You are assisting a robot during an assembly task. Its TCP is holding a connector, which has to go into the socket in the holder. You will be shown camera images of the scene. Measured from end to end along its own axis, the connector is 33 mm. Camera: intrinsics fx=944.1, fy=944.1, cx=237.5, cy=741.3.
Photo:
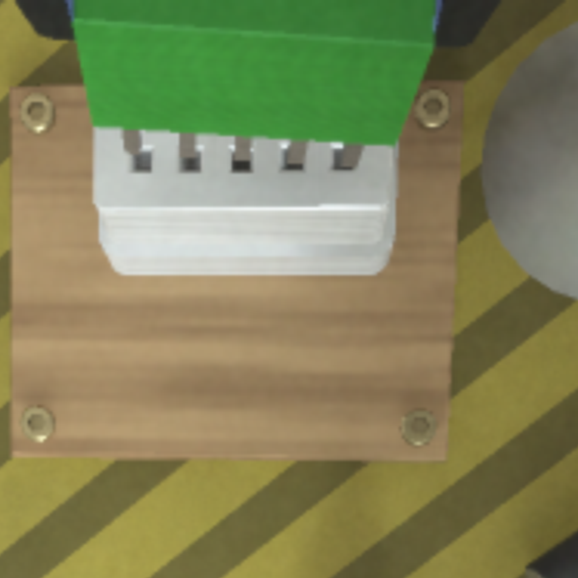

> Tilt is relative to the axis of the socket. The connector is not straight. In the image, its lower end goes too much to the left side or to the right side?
left

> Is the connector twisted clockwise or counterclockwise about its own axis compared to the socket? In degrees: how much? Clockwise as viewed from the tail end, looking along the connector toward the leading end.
clockwise, 1°

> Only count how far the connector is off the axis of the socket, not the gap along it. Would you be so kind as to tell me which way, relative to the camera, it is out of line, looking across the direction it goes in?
Toward the camera

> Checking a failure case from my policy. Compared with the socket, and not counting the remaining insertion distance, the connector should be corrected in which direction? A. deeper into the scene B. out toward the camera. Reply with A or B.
A

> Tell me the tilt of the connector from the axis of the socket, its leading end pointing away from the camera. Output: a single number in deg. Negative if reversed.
-1

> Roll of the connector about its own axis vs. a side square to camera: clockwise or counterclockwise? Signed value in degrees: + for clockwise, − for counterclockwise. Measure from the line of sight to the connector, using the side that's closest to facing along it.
-3
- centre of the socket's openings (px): [242, 131]
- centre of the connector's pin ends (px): [242, 123]
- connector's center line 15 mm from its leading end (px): [248, 58]
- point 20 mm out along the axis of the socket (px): [233, 53]
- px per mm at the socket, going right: 6.4
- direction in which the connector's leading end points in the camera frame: [-0.04, -0.08, 1.00]
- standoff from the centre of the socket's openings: 0.0093 m
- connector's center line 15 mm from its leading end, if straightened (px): [236, 62]
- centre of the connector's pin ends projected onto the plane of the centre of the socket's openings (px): [246, 155]
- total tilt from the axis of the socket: 6°
